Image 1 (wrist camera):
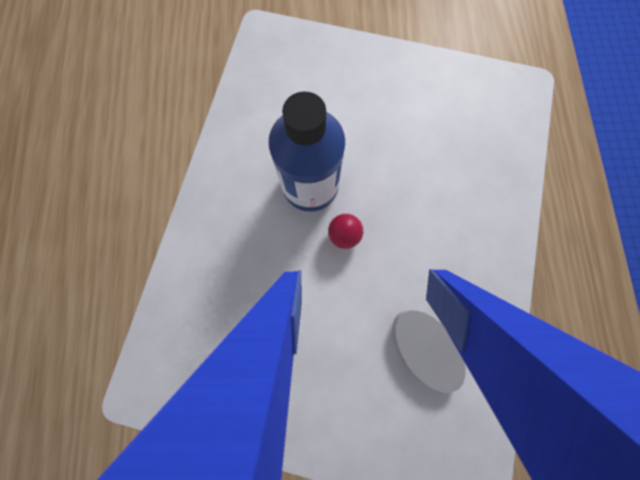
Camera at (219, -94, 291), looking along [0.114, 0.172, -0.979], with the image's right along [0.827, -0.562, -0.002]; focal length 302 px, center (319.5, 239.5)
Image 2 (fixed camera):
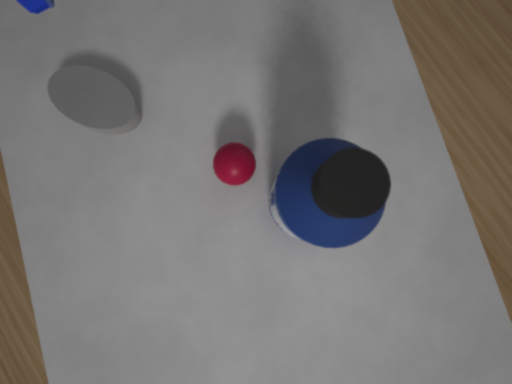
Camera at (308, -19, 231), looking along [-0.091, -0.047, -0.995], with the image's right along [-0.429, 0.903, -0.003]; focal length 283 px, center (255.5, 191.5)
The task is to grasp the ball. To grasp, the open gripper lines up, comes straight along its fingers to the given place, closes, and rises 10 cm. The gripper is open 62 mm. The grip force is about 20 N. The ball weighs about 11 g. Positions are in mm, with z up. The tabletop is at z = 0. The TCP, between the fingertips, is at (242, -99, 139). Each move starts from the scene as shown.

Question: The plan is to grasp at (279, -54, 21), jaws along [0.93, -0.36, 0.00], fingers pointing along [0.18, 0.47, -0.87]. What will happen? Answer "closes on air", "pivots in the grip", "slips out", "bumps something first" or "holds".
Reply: holds

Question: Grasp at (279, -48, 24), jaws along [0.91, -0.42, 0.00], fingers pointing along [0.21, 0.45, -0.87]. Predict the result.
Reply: It's held firmly, and lifts cleanly.

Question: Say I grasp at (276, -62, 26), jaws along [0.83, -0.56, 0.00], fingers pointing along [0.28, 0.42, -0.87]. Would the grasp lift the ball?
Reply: No
